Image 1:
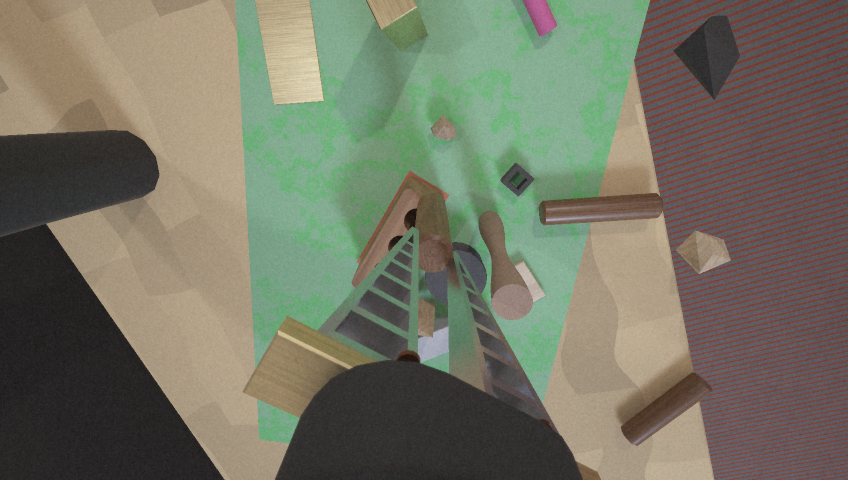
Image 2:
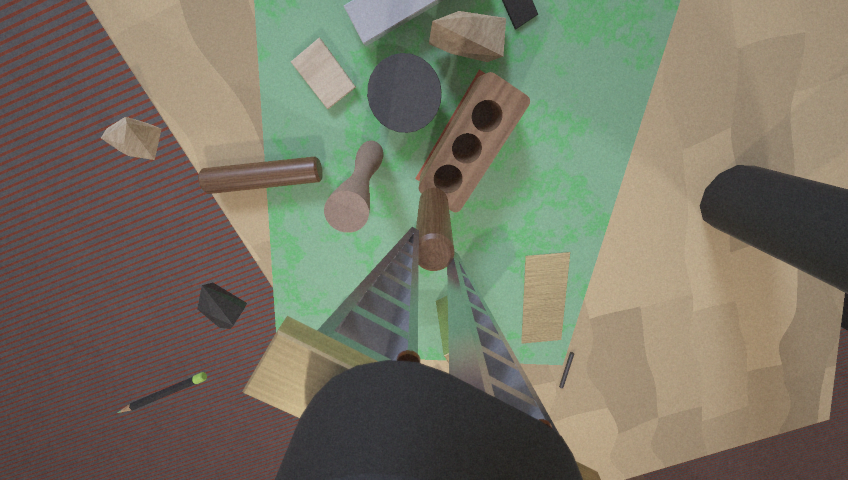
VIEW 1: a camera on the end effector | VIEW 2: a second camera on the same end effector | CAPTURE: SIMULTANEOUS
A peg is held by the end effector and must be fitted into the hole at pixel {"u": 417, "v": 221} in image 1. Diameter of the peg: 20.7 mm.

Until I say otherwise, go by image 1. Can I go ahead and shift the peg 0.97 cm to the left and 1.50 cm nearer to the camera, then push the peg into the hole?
No. That move goes the wrong way. Move the peg 0.97 cm to the left and 1.50 cm further from the camera. Then slide it straight in.
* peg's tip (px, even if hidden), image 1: (431, 206)
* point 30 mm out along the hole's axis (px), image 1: (416, 235)
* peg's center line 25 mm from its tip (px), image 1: (431, 216)
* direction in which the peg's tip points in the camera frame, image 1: [0.00, -0.34, 0.94]
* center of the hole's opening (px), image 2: (448, 179)
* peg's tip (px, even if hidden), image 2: (433, 200)
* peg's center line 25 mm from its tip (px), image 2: (433, 211)
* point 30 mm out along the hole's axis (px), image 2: (450, 188)
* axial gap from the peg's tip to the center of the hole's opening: 0.74 cm
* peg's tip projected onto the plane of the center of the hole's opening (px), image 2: (433, 198)
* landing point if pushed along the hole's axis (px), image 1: (431, 203)
